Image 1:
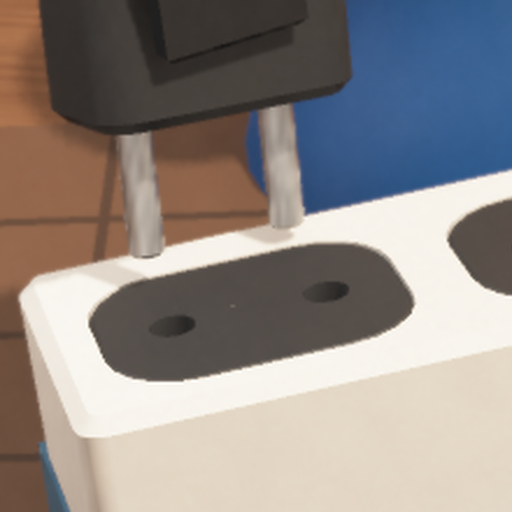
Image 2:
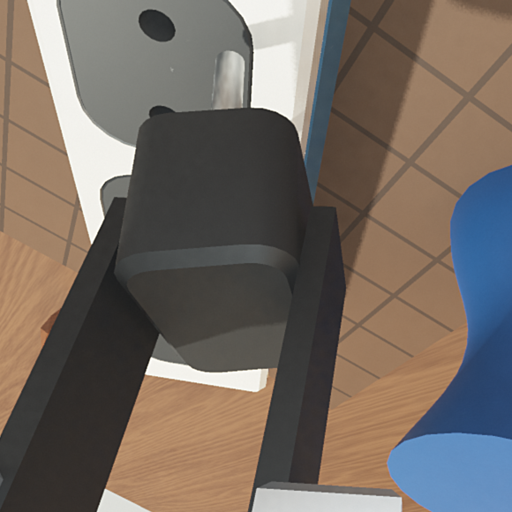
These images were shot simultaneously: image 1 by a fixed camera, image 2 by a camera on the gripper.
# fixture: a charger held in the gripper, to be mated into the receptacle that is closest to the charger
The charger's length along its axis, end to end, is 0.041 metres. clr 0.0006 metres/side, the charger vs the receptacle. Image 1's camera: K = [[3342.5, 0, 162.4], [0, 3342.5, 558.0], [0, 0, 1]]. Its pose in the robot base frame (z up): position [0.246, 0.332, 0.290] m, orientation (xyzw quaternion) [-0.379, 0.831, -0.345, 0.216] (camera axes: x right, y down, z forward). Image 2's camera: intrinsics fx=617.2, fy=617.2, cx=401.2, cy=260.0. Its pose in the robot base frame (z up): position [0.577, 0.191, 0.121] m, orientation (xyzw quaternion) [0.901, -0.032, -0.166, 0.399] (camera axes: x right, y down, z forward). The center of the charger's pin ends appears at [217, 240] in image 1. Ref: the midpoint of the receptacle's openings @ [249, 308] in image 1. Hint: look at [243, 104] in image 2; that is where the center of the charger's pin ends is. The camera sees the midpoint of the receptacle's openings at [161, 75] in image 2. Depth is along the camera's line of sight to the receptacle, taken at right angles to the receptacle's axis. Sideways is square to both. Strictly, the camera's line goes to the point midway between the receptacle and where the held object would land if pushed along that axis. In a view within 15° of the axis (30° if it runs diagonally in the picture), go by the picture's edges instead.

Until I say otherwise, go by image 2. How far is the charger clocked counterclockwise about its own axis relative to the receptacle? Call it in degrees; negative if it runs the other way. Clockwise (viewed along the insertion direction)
14
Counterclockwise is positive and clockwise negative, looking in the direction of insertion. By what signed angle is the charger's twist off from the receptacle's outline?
+14°
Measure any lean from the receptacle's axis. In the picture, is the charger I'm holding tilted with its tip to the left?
Yes
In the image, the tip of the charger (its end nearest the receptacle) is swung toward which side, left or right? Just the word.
left
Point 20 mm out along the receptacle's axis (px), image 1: [226, 155]
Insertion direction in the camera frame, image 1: [0.15, 0.86, 0.49]
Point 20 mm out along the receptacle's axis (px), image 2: [121, 156]
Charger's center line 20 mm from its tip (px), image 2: [238, 199]
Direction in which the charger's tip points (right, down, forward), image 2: [-0.09, -0.85, 0.52]
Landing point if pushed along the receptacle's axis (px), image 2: [247, 93]
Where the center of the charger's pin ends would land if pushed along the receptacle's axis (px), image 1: [221, 262]
